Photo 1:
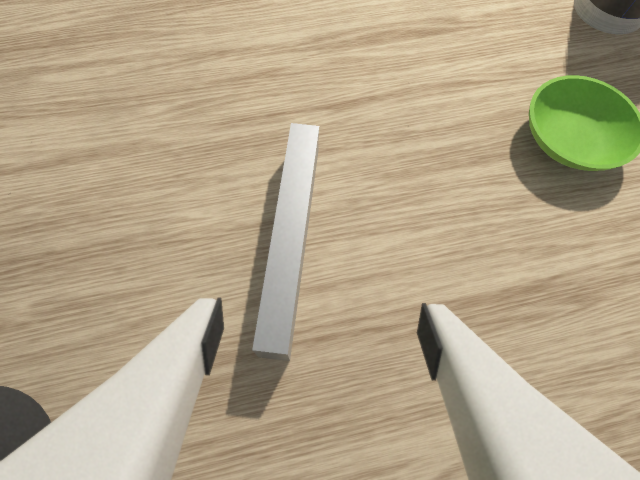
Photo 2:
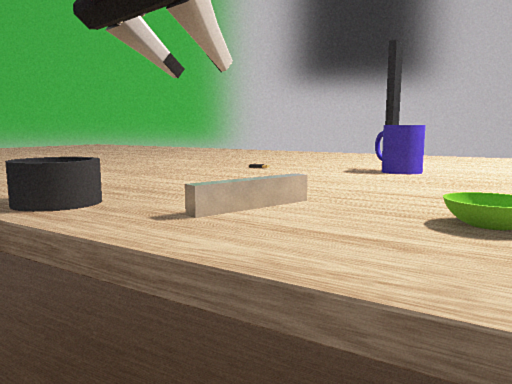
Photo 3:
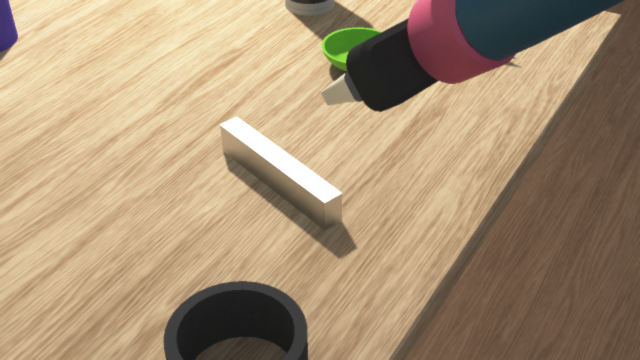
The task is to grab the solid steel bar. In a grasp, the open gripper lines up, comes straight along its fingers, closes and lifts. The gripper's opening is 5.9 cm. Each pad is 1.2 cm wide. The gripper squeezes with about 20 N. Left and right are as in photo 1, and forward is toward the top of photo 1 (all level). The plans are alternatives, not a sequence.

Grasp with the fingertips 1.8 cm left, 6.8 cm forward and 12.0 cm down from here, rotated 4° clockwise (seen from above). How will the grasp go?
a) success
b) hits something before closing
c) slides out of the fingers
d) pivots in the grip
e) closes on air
a

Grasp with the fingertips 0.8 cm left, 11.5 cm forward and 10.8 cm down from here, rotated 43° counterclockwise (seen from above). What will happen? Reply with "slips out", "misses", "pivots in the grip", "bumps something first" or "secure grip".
bumps something first

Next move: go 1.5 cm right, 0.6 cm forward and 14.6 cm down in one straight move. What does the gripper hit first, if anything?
The solid steel bar

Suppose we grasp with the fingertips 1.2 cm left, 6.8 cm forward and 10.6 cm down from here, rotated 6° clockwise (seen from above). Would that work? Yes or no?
Yes

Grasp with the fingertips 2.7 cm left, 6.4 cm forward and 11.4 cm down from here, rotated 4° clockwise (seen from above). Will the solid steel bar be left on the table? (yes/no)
no

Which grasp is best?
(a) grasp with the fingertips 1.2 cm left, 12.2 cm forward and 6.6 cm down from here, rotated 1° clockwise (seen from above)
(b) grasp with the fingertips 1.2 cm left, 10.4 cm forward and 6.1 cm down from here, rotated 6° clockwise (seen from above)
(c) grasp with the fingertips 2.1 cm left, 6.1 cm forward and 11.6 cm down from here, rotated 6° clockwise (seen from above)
(c)

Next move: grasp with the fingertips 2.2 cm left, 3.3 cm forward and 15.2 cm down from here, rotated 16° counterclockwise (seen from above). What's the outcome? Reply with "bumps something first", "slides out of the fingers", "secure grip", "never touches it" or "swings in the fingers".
bumps something first
